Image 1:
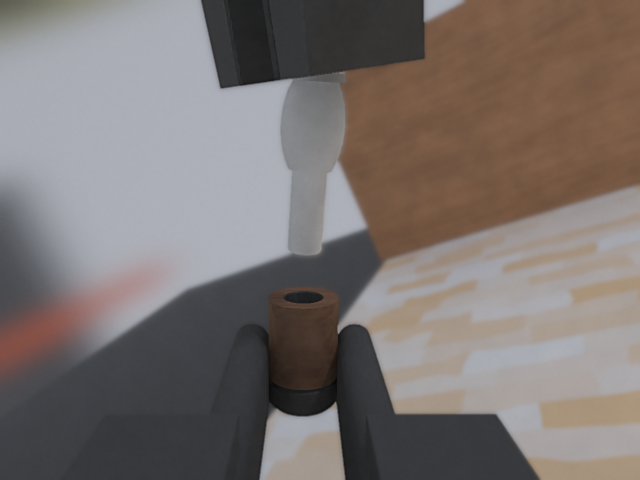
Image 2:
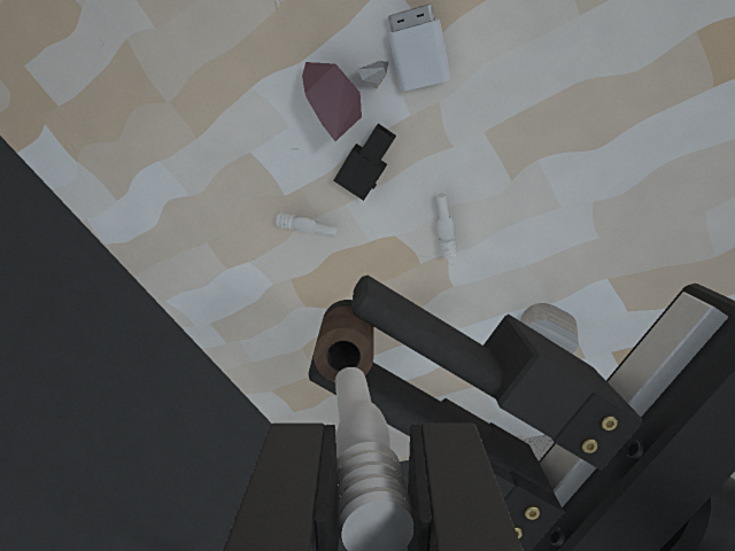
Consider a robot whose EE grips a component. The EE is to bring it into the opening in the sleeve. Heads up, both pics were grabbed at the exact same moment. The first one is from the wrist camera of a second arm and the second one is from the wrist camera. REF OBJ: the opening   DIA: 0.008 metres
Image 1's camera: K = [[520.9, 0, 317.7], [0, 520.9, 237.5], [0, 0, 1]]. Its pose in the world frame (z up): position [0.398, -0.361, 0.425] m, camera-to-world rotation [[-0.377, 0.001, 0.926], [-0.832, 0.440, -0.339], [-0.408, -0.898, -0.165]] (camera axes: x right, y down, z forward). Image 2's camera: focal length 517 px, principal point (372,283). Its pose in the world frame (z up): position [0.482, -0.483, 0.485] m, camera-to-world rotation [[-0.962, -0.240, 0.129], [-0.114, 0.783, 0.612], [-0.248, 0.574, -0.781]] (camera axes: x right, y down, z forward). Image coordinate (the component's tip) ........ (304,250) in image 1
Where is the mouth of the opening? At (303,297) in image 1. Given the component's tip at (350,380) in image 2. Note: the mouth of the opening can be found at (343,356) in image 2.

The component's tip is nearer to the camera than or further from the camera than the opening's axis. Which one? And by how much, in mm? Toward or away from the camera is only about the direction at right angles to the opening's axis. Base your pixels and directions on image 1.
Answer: 2.4 mm nearer
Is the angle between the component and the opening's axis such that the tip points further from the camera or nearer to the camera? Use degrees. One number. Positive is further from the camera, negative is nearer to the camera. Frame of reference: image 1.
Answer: +7
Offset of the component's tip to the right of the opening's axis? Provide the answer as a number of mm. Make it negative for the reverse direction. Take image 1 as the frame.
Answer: +0.1
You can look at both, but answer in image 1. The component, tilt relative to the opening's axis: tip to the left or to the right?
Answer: Left
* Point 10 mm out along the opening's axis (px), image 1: (303,250)
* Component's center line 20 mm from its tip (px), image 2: (359,428)
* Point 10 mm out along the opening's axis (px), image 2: (341,374)
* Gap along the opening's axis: 10.7 mm
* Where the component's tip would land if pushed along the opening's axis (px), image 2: (352,360)
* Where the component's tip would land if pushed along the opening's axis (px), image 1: (304,300)
